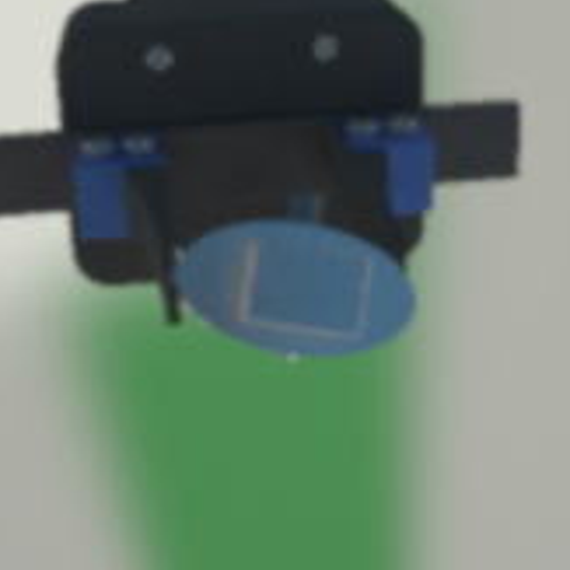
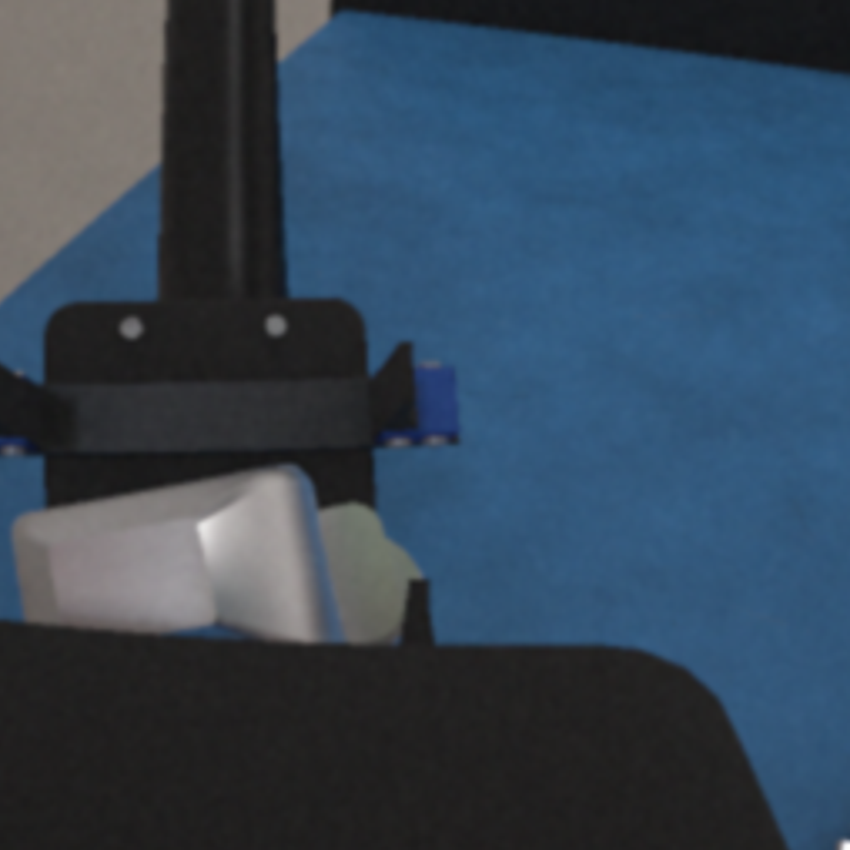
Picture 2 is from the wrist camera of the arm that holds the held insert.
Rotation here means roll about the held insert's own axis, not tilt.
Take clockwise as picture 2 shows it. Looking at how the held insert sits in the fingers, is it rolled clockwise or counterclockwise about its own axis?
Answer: counterclockwise
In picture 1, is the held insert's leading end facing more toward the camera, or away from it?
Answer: toward
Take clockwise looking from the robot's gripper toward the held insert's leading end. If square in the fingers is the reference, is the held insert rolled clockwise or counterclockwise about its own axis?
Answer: counterclockwise
